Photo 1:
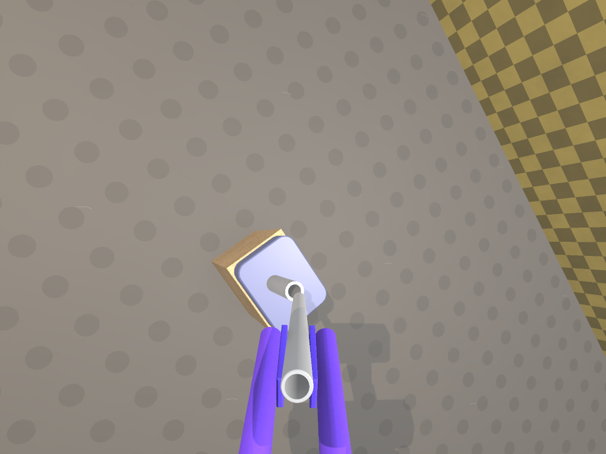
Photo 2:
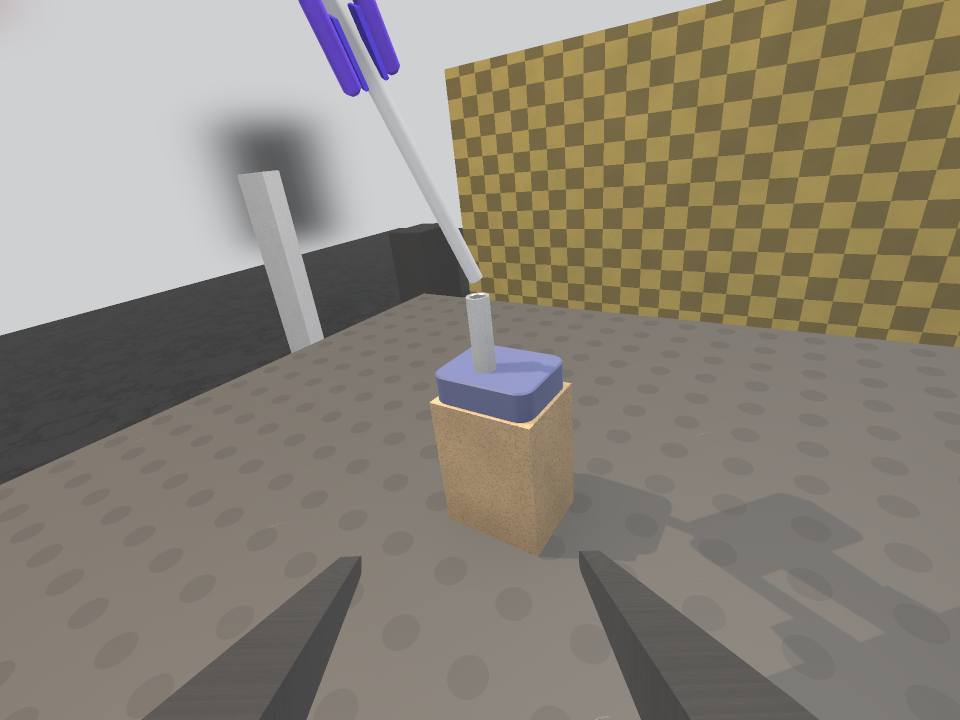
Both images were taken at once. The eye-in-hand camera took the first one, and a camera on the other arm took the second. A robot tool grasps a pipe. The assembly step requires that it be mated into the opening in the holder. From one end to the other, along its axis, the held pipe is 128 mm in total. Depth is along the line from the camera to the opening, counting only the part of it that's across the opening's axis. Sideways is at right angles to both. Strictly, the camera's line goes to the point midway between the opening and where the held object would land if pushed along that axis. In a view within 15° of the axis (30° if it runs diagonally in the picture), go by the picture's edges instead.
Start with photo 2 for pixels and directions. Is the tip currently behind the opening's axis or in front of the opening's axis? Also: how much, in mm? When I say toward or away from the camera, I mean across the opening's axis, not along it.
in front, 2.9 mm
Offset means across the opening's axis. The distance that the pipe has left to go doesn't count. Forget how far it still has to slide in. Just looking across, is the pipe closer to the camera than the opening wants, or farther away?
closer
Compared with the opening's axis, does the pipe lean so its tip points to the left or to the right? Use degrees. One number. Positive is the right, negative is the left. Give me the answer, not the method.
+20
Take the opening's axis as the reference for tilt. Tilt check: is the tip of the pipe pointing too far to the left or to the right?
right
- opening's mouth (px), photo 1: (294, 291)
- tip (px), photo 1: (299, 298)
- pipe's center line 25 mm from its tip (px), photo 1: (298, 305)
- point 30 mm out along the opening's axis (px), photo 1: (315, 299)
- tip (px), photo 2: (476, 279)
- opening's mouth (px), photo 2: (477, 296)
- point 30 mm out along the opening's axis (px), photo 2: (470, 233)
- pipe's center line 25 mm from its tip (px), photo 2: (451, 232)
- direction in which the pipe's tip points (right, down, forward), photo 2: [0.44, 0.76, 0.47]
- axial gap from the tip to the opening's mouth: 9.1 mm
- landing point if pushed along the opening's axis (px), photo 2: (478, 297)
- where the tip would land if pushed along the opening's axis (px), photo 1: (293, 296)
